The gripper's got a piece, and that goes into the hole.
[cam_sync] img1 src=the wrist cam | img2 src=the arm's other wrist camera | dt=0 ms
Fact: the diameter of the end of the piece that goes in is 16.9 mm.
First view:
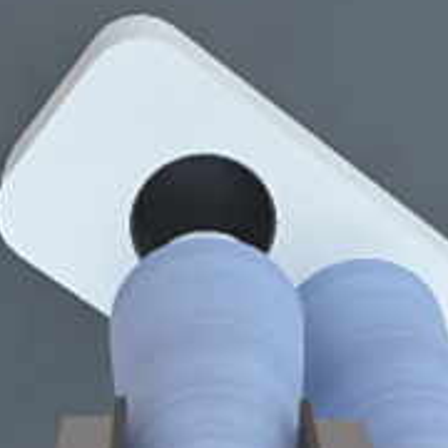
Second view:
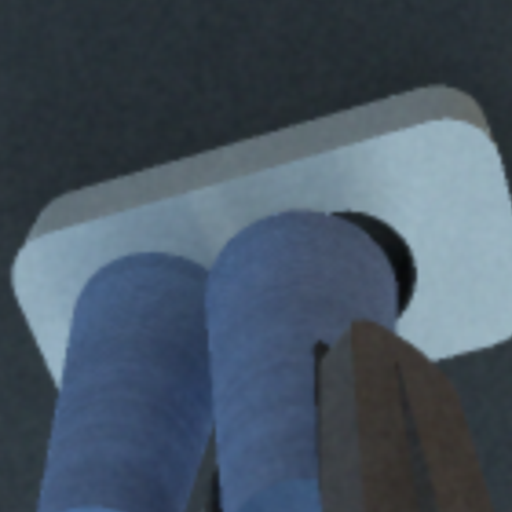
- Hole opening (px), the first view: (203, 224)
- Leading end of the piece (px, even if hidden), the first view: (205, 287)
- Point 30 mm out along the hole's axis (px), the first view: (217, 310)
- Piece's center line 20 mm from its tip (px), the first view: (207, 349)
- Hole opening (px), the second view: (345, 277)
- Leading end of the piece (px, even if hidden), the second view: (300, 261)
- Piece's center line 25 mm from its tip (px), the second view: (302, 338)
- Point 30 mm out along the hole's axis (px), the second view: (348, 379)
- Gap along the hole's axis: 4.2 mm
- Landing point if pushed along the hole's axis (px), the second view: (301, 250)
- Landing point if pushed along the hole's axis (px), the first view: (203, 276)
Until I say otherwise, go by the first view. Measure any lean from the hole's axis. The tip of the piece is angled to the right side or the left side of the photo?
It is angled to the right side.
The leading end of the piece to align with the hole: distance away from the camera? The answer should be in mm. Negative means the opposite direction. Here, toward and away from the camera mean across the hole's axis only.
-7.6
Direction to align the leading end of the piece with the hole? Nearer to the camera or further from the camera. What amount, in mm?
7.6 mm nearer
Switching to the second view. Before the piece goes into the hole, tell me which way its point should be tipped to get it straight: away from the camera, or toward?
Toward
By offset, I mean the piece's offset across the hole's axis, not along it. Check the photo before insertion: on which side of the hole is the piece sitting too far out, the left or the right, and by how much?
The left, 6.3 mm
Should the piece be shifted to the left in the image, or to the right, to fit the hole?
It should be shifted to the right.
